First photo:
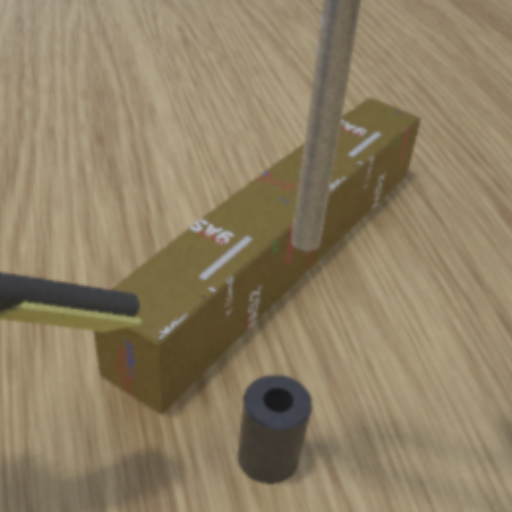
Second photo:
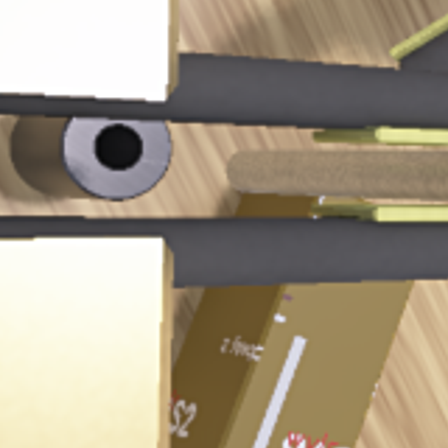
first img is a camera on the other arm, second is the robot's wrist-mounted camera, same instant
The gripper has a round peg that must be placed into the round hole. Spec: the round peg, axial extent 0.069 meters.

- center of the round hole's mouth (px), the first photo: (278, 400)
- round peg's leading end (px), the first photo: (305, 241)
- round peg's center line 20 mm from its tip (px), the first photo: (322, 133)
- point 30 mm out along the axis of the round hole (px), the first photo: (297, 286)
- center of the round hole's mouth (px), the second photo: (118, 147)
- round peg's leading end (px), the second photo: (247, 170)
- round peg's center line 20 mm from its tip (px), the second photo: (335, 172)
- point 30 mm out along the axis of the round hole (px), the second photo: (217, 147)
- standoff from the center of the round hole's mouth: 37.6 mm
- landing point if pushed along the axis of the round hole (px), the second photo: (118, 167)
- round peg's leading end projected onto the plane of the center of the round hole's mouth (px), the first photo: (280, 390)

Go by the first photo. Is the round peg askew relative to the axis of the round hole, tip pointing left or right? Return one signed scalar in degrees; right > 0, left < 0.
0

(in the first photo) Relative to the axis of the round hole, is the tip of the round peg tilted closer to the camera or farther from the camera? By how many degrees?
0°

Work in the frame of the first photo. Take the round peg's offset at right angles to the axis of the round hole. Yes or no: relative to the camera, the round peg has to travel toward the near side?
Yes

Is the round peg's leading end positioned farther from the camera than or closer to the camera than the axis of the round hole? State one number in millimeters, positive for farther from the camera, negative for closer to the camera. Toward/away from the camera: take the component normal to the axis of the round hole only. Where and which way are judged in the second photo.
0.0
